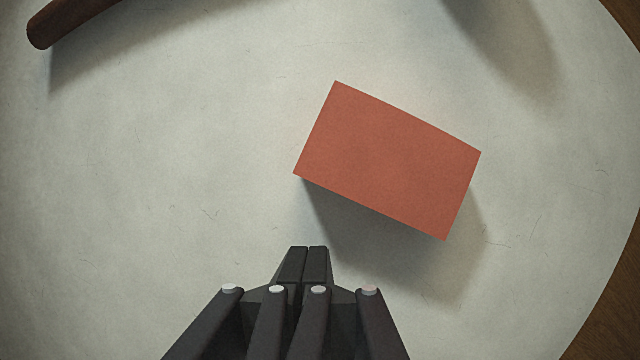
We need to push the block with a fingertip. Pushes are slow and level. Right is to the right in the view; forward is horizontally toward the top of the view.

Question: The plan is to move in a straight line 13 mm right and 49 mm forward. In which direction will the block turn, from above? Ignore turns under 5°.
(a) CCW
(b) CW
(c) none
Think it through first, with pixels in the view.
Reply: The push goes from (309, 270) to (337, 165).
In the view, it goes mostly up.
The center of mass is at (387, 162).
The push's line passes left of the center of mass.
Pushing up, left of the center of mass, turns it clockwise.
Answer: b
